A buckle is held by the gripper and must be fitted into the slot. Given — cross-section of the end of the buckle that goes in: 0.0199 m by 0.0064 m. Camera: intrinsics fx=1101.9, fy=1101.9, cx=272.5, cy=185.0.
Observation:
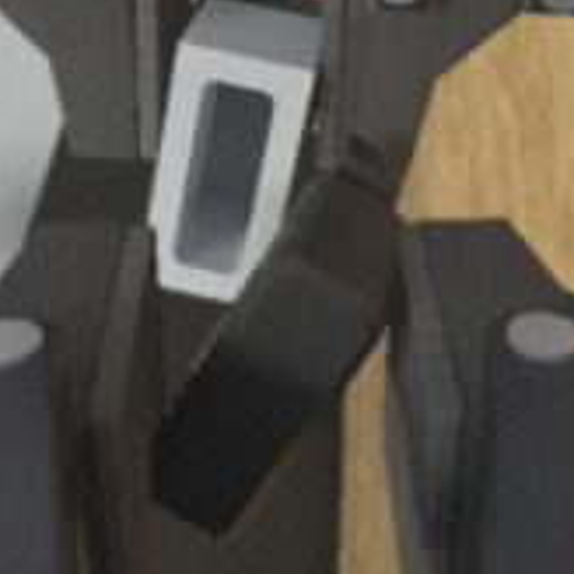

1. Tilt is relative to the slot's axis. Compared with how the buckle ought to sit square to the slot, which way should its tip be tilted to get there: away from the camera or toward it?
Toward it
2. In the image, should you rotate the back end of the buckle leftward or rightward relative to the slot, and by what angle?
Rightward, 7.4°
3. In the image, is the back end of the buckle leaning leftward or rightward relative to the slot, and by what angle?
Leftward, 7.4°
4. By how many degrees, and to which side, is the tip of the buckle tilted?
7.4° to the right
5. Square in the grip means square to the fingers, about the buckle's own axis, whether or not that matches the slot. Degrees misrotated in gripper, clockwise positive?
+30.3°
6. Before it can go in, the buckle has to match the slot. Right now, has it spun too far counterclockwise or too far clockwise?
clockwise
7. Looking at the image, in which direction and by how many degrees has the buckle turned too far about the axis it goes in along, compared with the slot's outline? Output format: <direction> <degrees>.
clockwise 17.7
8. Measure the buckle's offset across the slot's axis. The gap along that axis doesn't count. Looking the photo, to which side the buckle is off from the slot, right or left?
Right
